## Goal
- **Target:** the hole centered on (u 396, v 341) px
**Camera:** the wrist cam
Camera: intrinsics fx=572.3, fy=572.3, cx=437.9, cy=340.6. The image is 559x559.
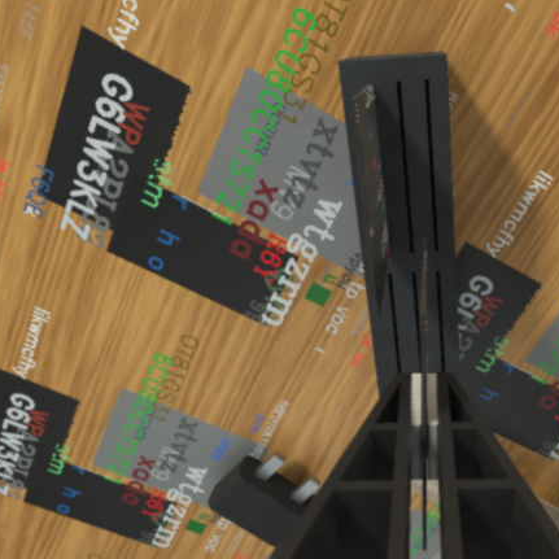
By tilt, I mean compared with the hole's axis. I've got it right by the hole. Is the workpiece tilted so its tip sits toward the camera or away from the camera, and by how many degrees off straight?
Tip away from the camera, 8.1°
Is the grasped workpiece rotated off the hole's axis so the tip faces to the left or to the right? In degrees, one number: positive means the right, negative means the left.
+1.0
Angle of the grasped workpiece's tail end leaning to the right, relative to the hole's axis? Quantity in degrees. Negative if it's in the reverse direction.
-1.0
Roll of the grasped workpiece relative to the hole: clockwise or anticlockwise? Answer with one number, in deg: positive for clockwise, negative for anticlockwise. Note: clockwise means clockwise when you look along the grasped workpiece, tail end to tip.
+3.5
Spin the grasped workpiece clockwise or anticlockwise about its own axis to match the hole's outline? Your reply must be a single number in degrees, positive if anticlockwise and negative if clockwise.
+3.5
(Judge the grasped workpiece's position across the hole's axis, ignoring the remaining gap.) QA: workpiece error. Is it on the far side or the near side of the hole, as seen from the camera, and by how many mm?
Near side, 17.6 mm
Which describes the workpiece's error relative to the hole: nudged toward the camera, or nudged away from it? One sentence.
It's nudged toward the camera.
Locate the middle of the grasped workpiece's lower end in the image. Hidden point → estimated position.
[425, 314]
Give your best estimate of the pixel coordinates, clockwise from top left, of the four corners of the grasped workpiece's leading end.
[423, 239], [426, 239], [427, 383], [424, 383]
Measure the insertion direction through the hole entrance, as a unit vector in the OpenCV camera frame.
[-0.03, -0.47, 0.88]
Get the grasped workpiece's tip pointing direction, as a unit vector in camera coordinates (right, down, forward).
[-0.02, -0.34, 0.94]
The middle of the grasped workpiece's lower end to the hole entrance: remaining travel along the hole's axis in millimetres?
12.7 mm
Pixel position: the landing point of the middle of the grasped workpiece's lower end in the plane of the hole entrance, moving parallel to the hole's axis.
[425, 299]
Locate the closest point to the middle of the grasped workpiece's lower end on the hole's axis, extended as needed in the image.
[395, 358]
